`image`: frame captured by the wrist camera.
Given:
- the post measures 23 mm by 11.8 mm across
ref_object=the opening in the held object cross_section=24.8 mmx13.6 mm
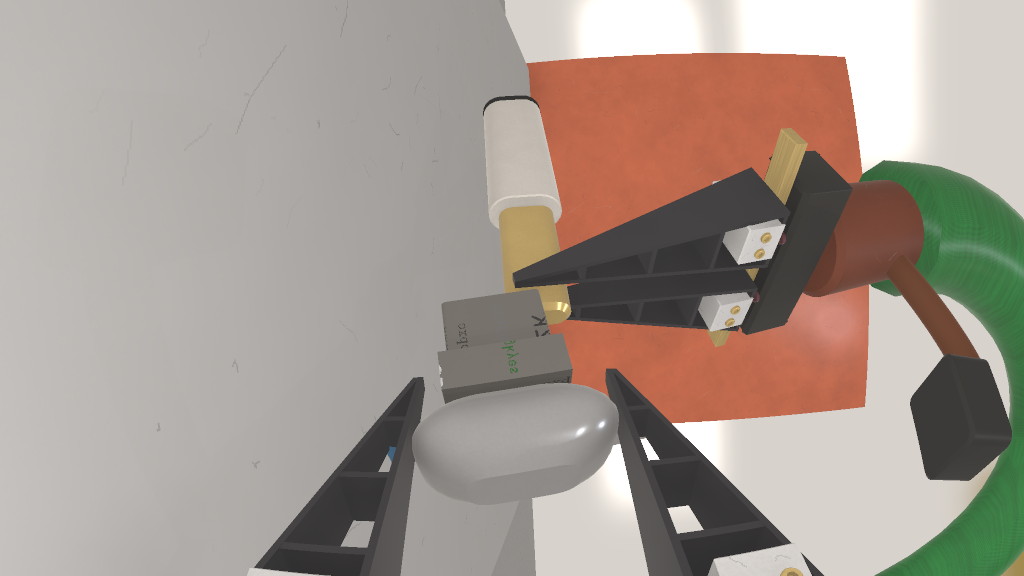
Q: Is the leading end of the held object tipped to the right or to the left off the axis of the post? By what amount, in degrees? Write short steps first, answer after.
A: Leading end at (491, 315)
50 mm back along its center line: (517, 449)
If it were straight, that would be at (499, 450)
The difference has a component of 17.8 px to the right
At about 3.53 px/mm, that's 17.8 / 3.53 = 5.0 mm
Its tail end leans asin(5.0 / 50) = 6° that way, so its leading end points to the left
So: 6 degrees left
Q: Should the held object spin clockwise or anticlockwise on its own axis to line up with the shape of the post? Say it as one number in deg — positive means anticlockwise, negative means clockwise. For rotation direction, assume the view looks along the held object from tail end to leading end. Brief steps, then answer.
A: Across its leading end, its midline runs from (444, 322) to (538, 308)
Matched to the post, that would run from (444, 322) to (538, 308)
So it's rolled about 0°
So: 0
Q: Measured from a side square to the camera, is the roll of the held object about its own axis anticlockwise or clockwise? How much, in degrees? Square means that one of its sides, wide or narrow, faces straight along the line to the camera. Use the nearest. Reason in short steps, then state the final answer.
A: Across its leading end, its midline runs from (444, 322) to (538, 308)
Square to the camera, that would run from (445, 324) to (538, 306)
So it's rolled about 4° clockwise
So: 4 degrees clockwise
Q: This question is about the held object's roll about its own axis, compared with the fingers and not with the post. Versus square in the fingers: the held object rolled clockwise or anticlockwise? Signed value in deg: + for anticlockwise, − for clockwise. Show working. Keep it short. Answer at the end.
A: Across its leading end, its midline runs from (444, 322) to (538, 308)
Square in the fingers, that would run from (444, 322) to (538, 308)
So it's rolled about 0°
So: 0
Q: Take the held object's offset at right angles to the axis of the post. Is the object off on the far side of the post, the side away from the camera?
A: No
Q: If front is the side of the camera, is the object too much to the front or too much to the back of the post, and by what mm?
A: Too much to the front, 6.2 mm.
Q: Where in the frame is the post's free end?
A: (539, 318)
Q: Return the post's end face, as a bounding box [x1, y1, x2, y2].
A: [512, 310, 566, 326]
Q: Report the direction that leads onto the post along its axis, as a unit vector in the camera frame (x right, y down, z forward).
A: [-0.07, -0.73, 0.68]
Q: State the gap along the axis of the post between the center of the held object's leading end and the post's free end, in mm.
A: 1.8
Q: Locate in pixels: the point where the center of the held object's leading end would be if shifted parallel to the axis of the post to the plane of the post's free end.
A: (491, 311)
